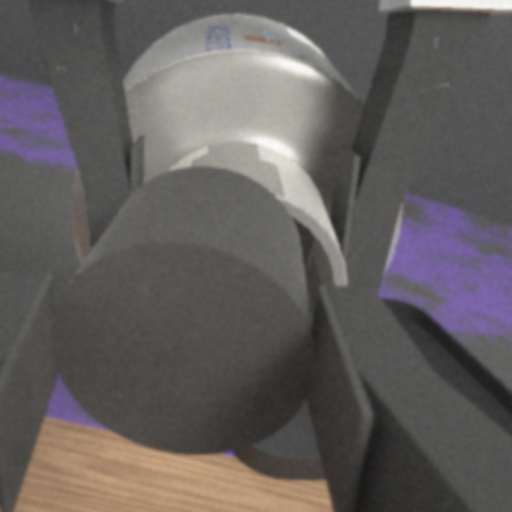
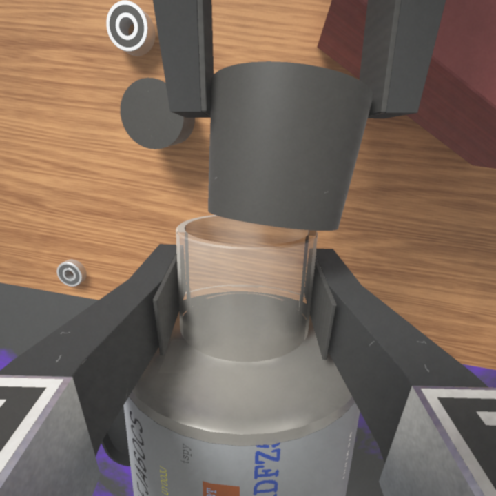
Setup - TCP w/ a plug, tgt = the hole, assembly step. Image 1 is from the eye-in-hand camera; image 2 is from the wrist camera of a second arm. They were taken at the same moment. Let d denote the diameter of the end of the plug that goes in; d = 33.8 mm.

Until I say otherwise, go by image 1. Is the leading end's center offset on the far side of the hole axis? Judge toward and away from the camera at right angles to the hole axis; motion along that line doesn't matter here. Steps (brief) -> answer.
Image 1: leading end at (205, 255), hole at (237, 293)
Image 2: leading end at (272, 218), hole at (247, 227)
Let g be the gap along the axis, d the offset away from image 1's camera, and s the offset to the right in image 1
s ≈ -5.5 mm
In image 1 it looks -6.7 mm out along the axis: 0.46 g + 0.89 d + 0.04 s = -6.7
In image 2 it looks 2.3 mm out along the axis: 0.97 g + 0.23 d - 0.02 s = 2.3
Solving: g = 4.5 mm, d = -9.6 mm
Final answer: No
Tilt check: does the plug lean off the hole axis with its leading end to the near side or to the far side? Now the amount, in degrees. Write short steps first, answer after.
If it were straight, the plug would be seen about 24° from end-on
It's seen about 30° from end-on
Its tail end leans 30 - 24 = 6° to the far side, so its leading end points to the near side
Final answer: Near side, 6°
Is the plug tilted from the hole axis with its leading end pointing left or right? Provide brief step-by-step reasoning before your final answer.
Leading end at (205, 255)
20 mm back along its center line: (188, 322)
If it were straight, that would be at (202, 312)
The difference has a component of 14.6 px left
At about 6.98 px/mm, that's 14.6 / 6.98 = 2.1 mm
Its tail end leans asin(2.1 / 20) = 6° that way, so its leading end points right
Final answer: Right
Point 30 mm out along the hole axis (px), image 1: (242, 389)
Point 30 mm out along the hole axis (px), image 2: (250, 110)
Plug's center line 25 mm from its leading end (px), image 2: (287, 110)
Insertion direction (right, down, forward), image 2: [-0.03, 0.95, 0.30]
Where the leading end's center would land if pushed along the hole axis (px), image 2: (271, 236)
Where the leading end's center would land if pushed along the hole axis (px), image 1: (205, 244)
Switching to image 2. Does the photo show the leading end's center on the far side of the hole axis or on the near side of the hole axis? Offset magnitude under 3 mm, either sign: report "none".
Near side
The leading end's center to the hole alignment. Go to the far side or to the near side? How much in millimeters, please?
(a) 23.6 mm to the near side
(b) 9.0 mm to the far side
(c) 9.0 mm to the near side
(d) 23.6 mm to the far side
b
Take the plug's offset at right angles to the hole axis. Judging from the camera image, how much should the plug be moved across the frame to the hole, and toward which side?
6.5 mm toward the left
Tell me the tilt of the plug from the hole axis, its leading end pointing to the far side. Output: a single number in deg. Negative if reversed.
-6
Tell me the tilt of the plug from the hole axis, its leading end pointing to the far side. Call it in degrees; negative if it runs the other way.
-6
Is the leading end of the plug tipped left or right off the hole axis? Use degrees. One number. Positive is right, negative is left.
-5
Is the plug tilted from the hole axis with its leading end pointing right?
No
